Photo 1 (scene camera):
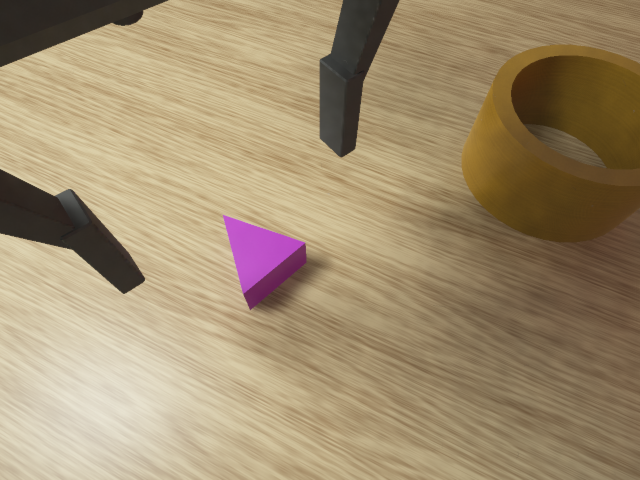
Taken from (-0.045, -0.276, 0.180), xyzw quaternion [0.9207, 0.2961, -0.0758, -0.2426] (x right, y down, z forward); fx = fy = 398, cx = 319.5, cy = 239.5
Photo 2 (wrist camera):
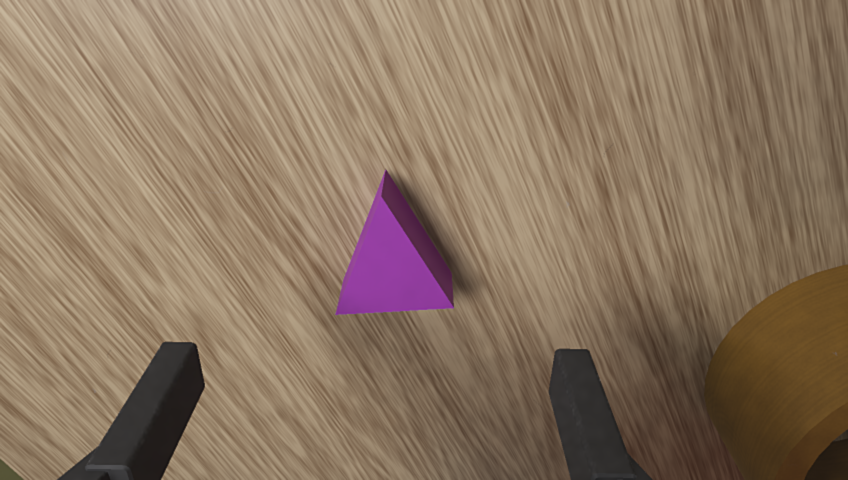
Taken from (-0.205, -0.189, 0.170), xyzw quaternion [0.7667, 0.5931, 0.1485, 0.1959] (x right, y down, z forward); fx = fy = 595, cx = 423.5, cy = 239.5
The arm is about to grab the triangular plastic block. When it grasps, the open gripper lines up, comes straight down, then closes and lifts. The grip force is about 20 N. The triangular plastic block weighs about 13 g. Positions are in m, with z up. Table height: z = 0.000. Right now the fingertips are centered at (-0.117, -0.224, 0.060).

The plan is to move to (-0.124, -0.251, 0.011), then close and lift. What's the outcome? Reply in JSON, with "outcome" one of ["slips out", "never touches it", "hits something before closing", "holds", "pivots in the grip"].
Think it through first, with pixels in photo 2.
Open fingertips: (163, 259) and (430, 264)
Their height above the table: 0.011 m
Way in: a finger hits the triangular plastic block at (432, 274).
Answer: {"outcome": "hits something before closing"}

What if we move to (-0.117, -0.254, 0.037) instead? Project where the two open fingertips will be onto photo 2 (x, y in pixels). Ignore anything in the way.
(129, 330) and (427, 336)

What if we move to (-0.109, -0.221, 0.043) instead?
(248, 344) and (556, 349)
